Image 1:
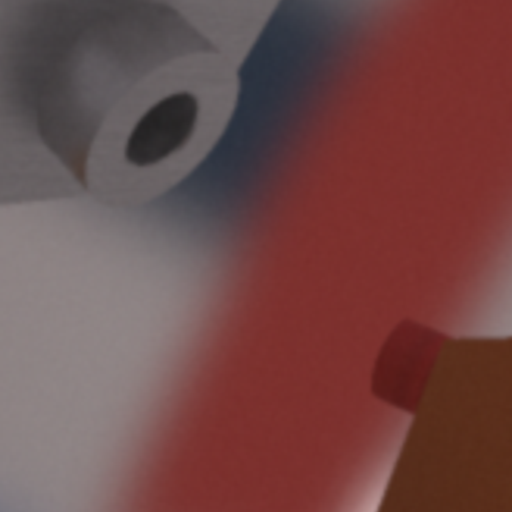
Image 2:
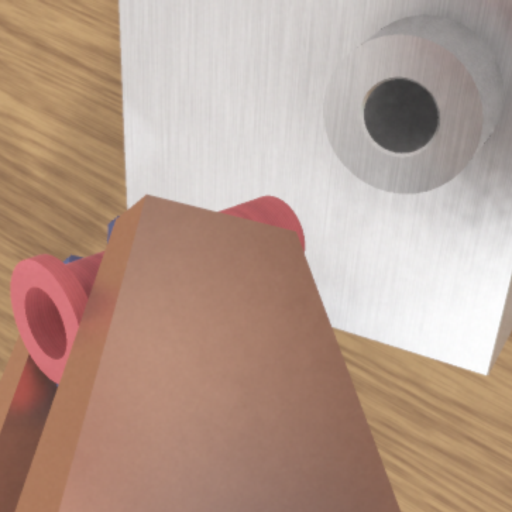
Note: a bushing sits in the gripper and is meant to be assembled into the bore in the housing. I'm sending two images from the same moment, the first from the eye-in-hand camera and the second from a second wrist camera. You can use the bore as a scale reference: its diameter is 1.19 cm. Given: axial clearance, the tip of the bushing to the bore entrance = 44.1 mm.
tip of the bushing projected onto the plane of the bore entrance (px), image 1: (165, 131)
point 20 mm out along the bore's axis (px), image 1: (260, 227)
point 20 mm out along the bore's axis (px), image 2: (349, 164)
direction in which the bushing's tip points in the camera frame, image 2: [0.78, -0.33, 0.52]
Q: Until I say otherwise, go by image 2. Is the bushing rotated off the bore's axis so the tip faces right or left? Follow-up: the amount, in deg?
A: right, 19°
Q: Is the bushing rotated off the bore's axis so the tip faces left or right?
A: right
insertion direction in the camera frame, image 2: [0.54, -0.50, 0.68]
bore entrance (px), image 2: (399, 117)
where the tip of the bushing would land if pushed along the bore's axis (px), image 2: (399, 116)
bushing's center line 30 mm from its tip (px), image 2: (69, 314)
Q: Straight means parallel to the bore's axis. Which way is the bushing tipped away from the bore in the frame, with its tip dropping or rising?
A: dropping
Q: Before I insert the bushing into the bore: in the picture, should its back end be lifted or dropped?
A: Dropped
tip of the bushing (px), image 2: (274, 236)
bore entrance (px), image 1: (164, 131)
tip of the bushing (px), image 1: (393, 358)
